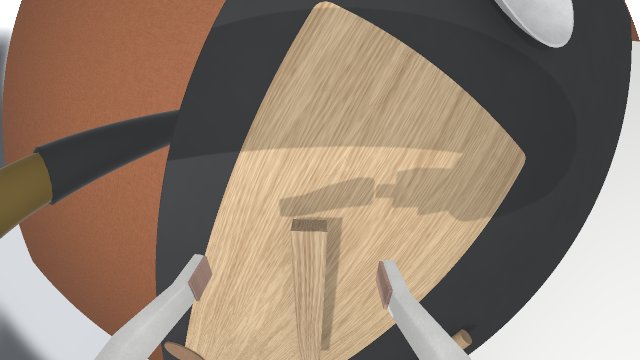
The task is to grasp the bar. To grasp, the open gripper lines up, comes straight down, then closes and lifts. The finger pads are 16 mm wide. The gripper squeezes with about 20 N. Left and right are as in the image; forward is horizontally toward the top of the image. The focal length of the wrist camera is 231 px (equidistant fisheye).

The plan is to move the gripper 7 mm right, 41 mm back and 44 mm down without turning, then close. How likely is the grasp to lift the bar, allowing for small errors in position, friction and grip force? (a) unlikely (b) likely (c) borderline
a

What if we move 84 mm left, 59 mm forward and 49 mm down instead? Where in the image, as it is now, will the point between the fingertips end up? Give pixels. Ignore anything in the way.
(184, 155)

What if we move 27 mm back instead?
(293, 300)

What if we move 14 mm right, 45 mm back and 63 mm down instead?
(315, 260)
